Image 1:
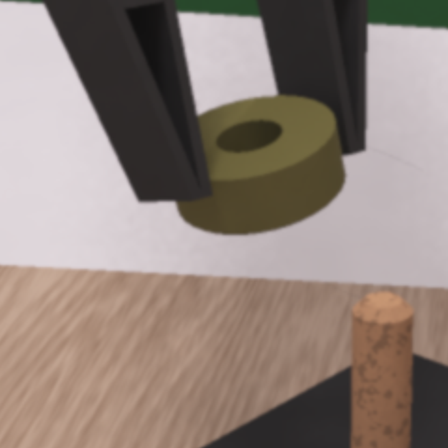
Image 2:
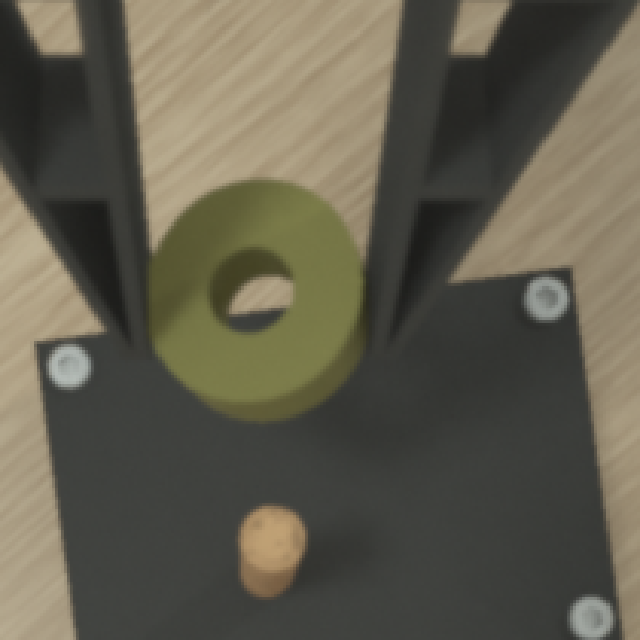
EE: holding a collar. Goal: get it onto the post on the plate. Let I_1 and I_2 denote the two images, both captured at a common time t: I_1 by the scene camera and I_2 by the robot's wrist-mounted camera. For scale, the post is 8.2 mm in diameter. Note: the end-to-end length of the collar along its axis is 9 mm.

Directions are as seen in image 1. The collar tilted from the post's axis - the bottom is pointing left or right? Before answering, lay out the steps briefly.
Bottom at [261, 190]
10 mm back along its center line: [247, 128]
If it were straight, that would be at [260, 123]
The difference has a component of 12.6 px left
At about 7.21 px/mm, that's 12.6 / 7.21 = 1.7 mm
Its top leans asin(1.7 / 10) = 10° that way, so its bottom points right
Answer: Right

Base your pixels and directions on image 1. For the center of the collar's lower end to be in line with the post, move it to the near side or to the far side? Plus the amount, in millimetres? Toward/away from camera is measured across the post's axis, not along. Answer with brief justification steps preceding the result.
Bottom at [261, 190], post at [383, 299]
Gap along the axis ≈ 9.0 mm
Pushed straight on, it lands at [262, 248]
Its miss has a component of 51.3 px to the far side
Scale that way ≈ 2.89 px/mm
Offset = 51.3 / 2.89 = 17.8 mm
Answer: Near side, 17.8 mm

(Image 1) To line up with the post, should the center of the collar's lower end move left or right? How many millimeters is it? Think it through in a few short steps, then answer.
Bottom at [261, 190], post at [383, 299]
Gap along the axis ≈ 9.0 mm
Pushed straight on, it lands at [262, 248]
Its miss has a component of 120.1 px left
Scale that way ≈ 7.19 px/mm
Offset = 120.1 / 7.19 = 16.7 mm
Answer: Right, 16.7 mm

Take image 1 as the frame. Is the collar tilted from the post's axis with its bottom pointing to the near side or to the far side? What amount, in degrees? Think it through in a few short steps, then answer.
Bottom at [261, 190]
10 mm back along its center line: [247, 128]
If it were straight, that would be at [260, 123]
The difference has a component of 3.4 px to the near side
At about 2.27 px/mm, that's 3.4 / 2.27 = 1.5 mm
Its top leans asin(1.5 / 10) = 9° that way, so its bottom points to the far side
Answer: Far side, 9°
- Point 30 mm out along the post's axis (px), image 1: [386, 84]
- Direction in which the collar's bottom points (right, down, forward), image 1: [0.15, 0.84, 0.52]
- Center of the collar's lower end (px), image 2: [267, 317]
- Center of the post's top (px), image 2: [272, 537]
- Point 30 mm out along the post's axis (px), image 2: [280, 494]
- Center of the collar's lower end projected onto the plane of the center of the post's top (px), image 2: [266, 341]

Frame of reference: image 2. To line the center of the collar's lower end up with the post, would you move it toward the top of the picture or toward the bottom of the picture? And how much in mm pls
Down, 24.4 mm

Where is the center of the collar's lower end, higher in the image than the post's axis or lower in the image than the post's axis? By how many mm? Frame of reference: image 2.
Higher, 24.4 mm
